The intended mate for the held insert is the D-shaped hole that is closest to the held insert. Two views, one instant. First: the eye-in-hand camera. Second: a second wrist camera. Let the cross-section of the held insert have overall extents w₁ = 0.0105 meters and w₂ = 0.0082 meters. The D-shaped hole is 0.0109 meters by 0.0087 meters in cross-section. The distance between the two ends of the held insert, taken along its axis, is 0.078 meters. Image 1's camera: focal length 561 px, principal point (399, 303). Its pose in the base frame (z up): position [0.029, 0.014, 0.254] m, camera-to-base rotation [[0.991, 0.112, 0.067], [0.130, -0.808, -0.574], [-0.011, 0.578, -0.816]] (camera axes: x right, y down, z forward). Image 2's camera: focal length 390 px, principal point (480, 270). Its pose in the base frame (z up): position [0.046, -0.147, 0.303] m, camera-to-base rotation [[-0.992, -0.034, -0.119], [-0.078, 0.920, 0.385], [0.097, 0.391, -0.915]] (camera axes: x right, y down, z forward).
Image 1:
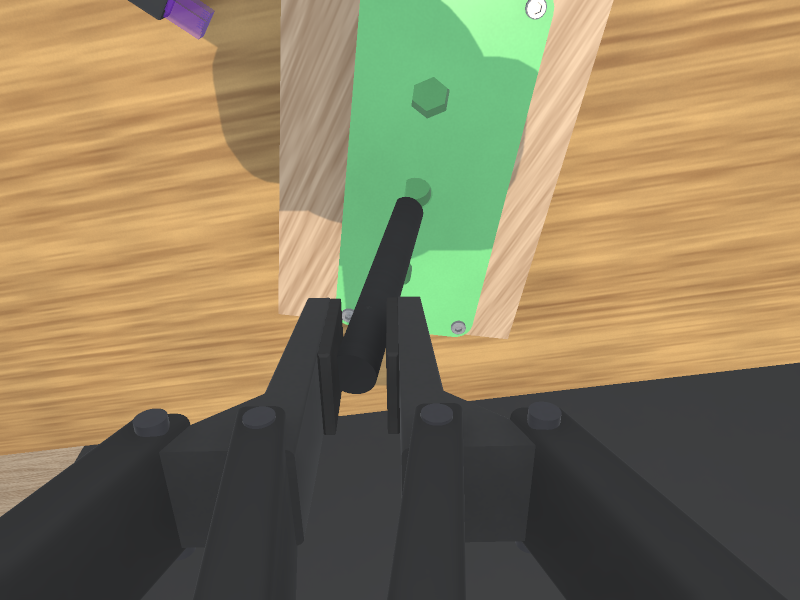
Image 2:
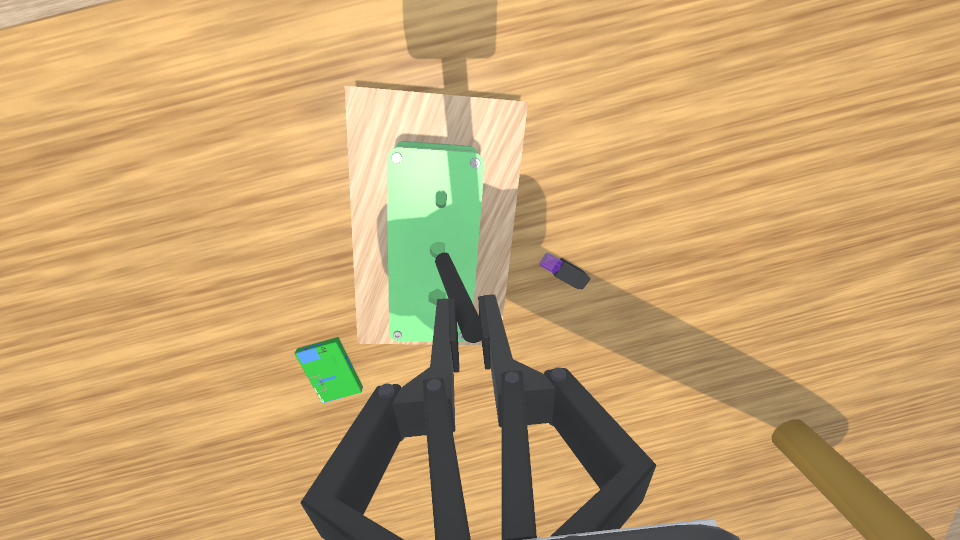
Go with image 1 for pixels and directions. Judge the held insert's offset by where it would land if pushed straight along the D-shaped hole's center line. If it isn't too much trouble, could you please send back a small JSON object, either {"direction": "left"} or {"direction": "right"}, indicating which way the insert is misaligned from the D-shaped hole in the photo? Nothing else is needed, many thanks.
{"direction": "left"}
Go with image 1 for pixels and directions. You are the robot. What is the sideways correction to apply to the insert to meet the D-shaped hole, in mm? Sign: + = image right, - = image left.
+3 mm
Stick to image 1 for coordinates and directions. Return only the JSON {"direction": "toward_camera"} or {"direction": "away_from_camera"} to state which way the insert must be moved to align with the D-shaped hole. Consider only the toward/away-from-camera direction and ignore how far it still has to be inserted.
{"direction": "away_from_camera"}
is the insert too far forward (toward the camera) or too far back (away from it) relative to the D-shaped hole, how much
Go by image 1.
too far forward, 1 mm
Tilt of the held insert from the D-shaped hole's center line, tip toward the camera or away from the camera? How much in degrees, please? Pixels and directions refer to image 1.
away, 1.0 degrees
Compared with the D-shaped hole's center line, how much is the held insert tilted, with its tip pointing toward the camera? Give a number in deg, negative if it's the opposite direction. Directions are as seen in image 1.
-1.0
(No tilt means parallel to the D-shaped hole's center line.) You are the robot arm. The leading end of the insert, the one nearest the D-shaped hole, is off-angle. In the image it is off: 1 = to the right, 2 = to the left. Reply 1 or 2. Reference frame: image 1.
1
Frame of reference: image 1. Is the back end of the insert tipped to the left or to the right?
left
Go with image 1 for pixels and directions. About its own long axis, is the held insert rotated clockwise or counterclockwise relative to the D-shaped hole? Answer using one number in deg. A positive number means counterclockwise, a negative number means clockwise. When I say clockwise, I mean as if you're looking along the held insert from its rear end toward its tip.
8.1
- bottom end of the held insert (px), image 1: (406, 212)
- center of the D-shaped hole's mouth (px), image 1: (415, 194)
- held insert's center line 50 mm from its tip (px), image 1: (377, 300)
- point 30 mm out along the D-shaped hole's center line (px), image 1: (416, 236)
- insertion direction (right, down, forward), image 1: [0.01, -0.58, 0.82]
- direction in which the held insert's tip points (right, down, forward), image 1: [0.16, -0.56, 0.81]
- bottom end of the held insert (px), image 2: (444, 260)
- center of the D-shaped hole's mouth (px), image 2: (439, 250)
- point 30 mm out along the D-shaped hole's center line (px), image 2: (439, 269)
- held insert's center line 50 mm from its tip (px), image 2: (461, 300)
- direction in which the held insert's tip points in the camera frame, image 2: [-0.24, -0.39, 0.89]
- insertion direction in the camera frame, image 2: [-0.10, -0.39, 0.92]
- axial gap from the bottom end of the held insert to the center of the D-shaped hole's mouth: 16 mm
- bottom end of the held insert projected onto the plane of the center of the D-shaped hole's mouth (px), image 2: (443, 251)
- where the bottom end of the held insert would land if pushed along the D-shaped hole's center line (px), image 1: (406, 191)
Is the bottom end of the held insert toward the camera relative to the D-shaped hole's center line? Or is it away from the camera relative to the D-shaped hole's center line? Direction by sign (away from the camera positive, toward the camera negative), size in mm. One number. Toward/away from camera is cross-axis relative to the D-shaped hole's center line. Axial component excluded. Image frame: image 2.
1
